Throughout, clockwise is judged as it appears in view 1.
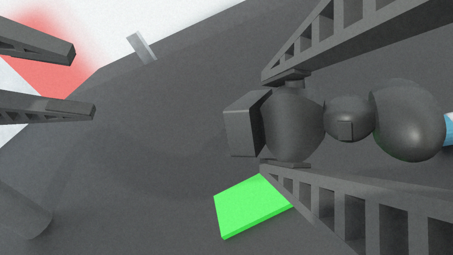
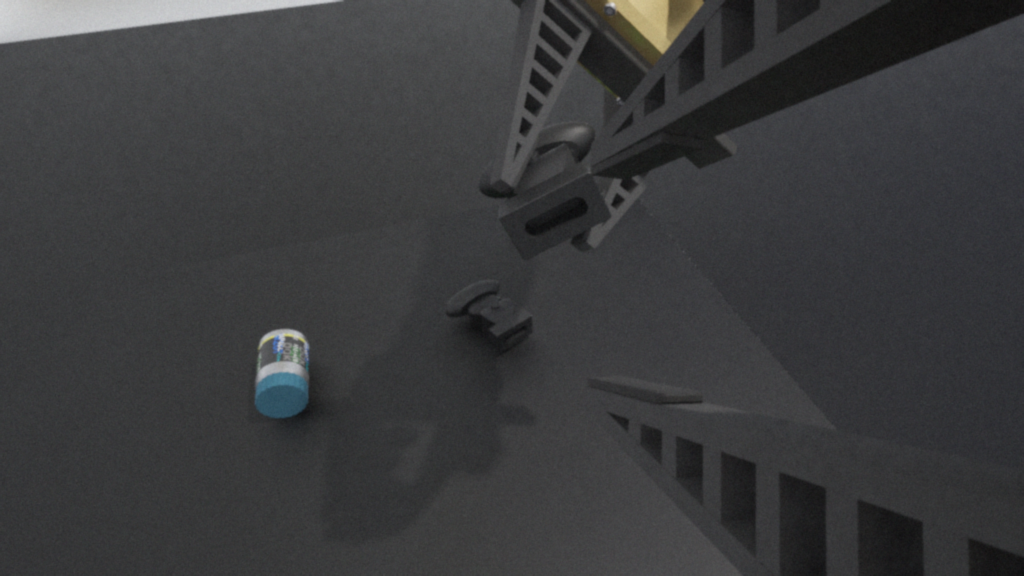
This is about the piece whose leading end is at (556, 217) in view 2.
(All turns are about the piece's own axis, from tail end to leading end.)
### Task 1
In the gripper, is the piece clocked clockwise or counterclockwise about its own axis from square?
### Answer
counterclockwise
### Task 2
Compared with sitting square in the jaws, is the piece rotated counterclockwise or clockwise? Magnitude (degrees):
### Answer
24° counterclockwise
